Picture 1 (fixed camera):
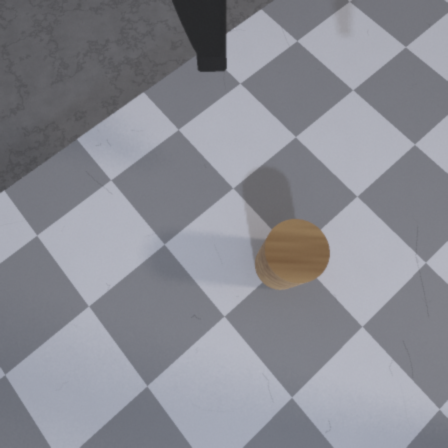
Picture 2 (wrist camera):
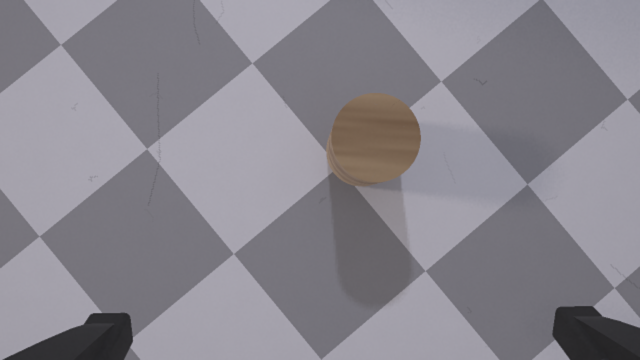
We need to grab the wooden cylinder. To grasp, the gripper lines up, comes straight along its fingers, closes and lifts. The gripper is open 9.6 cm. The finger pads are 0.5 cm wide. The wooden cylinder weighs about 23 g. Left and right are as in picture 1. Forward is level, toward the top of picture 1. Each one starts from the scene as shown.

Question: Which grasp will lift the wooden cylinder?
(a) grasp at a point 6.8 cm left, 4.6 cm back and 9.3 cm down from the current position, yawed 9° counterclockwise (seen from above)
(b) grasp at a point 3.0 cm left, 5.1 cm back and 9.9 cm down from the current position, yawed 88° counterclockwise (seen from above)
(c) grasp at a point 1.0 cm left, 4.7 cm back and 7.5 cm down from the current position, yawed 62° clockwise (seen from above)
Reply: (c)

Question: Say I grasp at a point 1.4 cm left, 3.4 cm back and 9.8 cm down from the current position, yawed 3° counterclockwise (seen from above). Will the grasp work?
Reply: No.

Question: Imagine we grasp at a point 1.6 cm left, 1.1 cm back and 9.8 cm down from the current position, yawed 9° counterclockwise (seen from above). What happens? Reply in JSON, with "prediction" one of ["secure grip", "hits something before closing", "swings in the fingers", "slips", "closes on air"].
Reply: {"prediction": "closes on air"}

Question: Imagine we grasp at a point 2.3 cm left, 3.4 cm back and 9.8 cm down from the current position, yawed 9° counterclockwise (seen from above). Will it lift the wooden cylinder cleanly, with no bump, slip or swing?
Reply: No.
